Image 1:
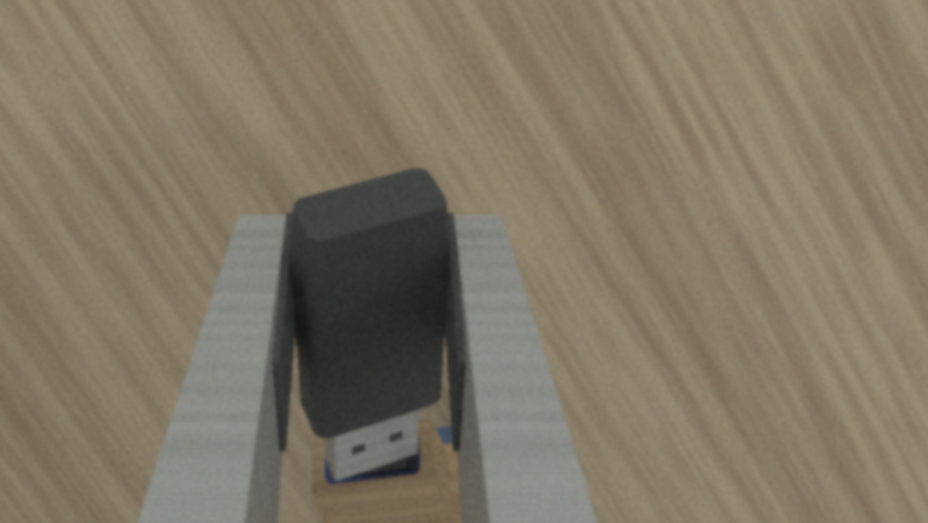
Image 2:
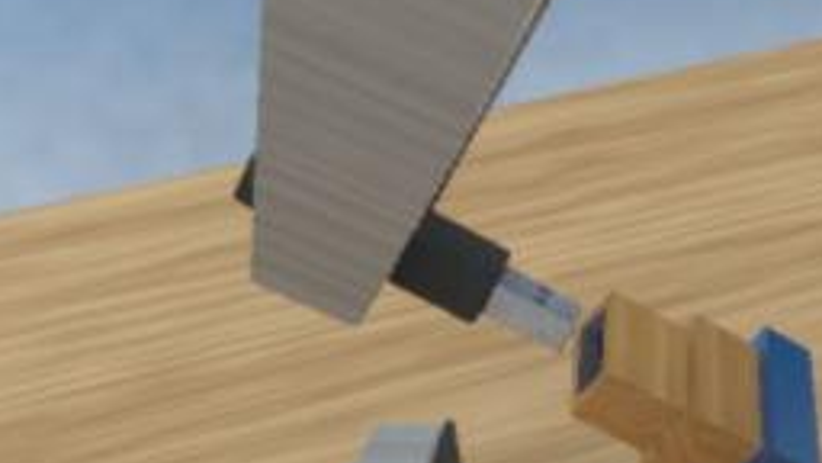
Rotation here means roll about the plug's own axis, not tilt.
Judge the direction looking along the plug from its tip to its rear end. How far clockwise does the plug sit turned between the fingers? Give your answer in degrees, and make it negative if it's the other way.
22

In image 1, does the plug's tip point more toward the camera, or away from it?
Away

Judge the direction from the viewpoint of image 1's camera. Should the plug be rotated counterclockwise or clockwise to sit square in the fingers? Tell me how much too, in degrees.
22° clockwise
